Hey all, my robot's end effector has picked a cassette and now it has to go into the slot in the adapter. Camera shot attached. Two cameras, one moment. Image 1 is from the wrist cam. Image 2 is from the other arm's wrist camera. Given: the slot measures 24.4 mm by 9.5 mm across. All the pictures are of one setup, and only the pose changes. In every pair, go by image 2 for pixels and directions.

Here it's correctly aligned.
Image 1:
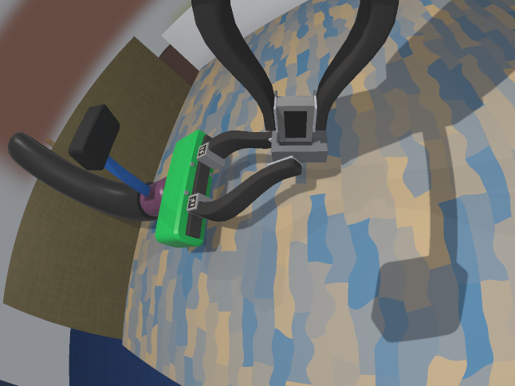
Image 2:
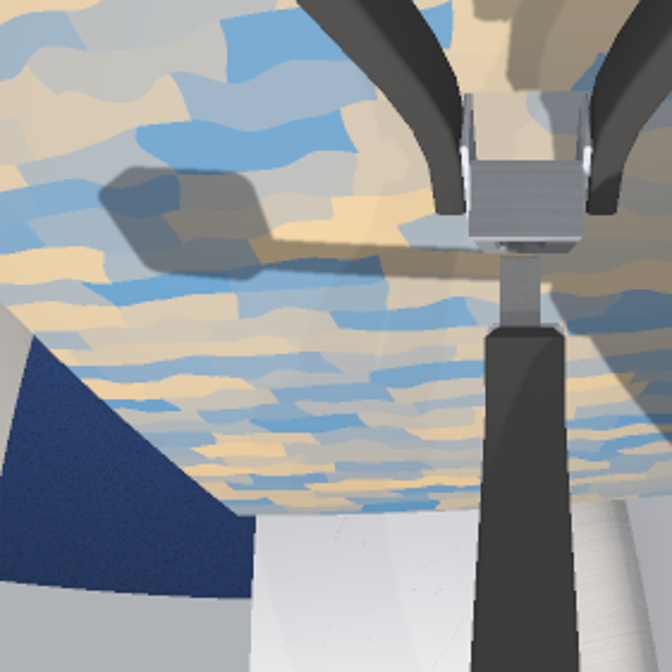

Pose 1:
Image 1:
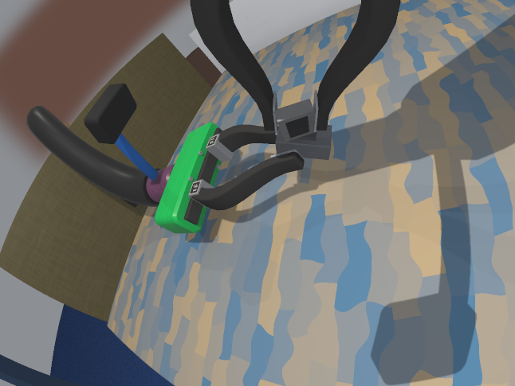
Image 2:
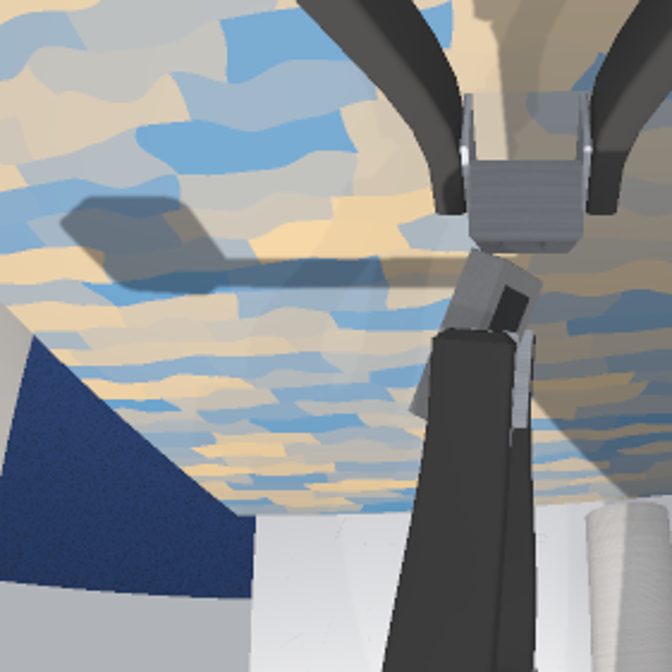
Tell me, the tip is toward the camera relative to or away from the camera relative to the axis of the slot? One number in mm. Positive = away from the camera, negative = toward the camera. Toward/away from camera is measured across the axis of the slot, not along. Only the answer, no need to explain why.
-1.5
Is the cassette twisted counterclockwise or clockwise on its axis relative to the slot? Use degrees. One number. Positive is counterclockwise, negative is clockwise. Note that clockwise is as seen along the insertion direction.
24
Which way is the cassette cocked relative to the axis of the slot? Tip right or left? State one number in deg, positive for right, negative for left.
21
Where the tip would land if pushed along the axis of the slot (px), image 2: (509, 245)
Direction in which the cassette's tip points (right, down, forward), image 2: [0.36, -0.93, 0.04]
